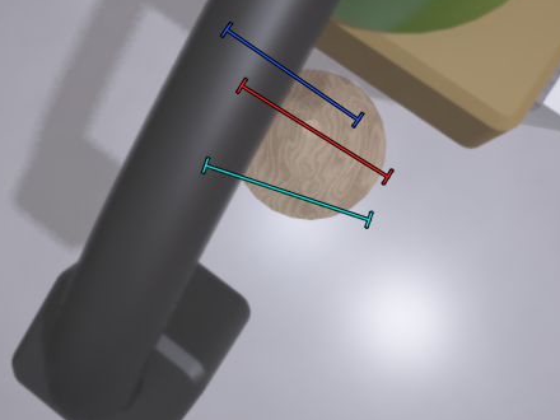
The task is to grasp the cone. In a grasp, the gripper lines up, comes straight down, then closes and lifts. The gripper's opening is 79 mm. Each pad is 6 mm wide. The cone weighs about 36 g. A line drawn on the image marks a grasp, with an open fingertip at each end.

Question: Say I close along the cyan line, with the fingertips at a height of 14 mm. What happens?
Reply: The fingers miss it, and close on air.
